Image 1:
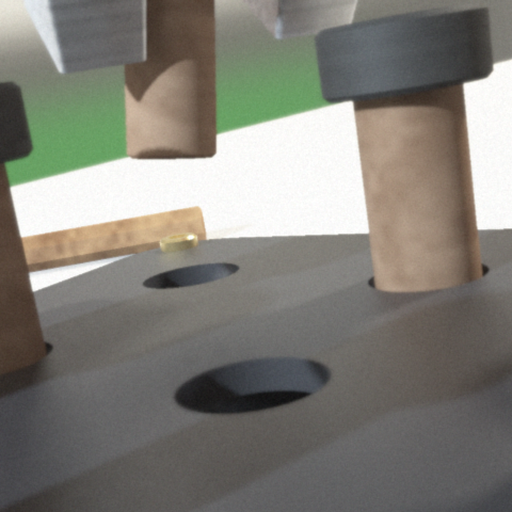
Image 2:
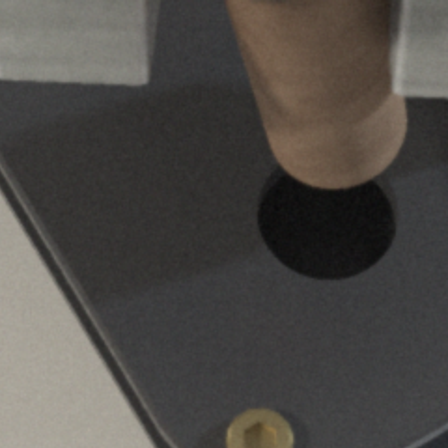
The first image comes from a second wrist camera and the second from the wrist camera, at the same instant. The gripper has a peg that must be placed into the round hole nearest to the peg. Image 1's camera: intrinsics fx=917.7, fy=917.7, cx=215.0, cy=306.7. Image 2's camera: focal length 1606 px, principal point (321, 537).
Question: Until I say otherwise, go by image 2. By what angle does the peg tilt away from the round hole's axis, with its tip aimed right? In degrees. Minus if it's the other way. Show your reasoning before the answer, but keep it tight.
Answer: Tip at (337, 126)
10 mm back along its center line: (320, 50)
If it were straight, that would be at (346, 51)
The difference has a component of 25.8 px left
At about 16.5 px/mm, that's 25.8 / 16.5 = 1.6 mm
Its back end leans asin(1.6 / 10) = 9° that way, so its tip points right
So: 9
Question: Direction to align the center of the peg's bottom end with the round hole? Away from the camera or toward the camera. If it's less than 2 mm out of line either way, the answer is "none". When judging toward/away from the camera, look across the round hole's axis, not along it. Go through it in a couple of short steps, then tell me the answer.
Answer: Image 2: tip at (337, 126), round hole at (327, 213)
Image 1: tip at (172, 158), round hole at (190, 275)
Let g be the gap along the axis, d the offset away from image 2's camera, and s the offset to the right in image 2
s ≈ -0.1 mm
In image 2 it looks 5.7 mm out along the axis: 0.4 g + 0.92 d = 5.7
In image 1 it looks 12.2 mm out along the axis: 0.98 g - 0.2 d - 0.04 s = 12.2
Solving: g = 12.6 mm, d = 0.7 mm
So: none
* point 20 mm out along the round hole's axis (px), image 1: (157, 85)
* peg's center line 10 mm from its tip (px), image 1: (169, 58)
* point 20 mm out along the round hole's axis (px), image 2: (343, 82)
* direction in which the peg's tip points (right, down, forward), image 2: [0.11, 0.21, 0.97]
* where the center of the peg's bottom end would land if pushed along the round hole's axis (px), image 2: (328, 204)
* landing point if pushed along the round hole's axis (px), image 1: (192, 276)
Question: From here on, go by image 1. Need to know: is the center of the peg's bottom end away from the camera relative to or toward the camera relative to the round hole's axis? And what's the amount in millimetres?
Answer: toward, 0.7 mm
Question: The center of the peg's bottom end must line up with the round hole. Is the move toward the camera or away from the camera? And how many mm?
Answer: away, 0.7 mm
